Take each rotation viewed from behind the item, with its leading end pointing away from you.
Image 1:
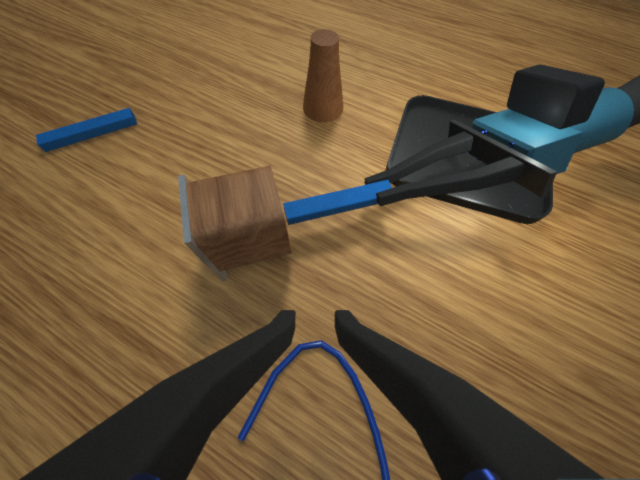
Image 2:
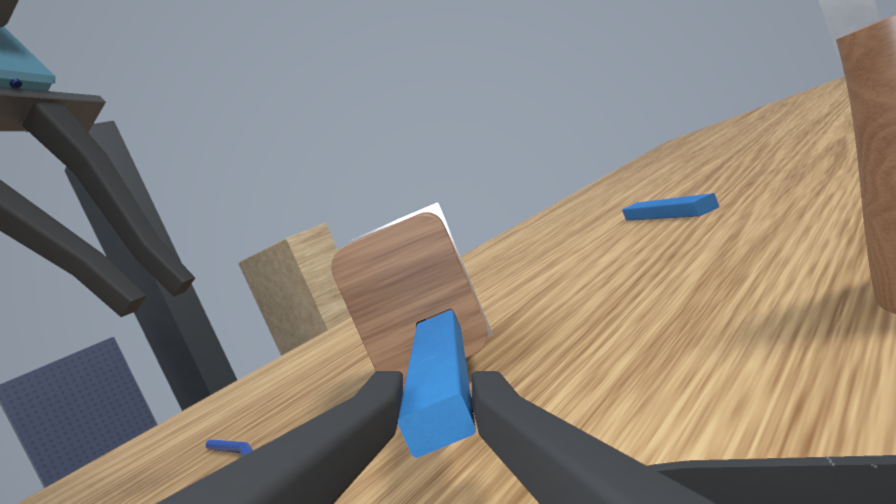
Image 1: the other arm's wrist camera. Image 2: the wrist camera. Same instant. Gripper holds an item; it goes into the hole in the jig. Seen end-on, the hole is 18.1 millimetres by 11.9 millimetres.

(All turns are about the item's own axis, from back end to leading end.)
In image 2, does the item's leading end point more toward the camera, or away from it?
away

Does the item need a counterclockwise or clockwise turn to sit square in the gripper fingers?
clockwise
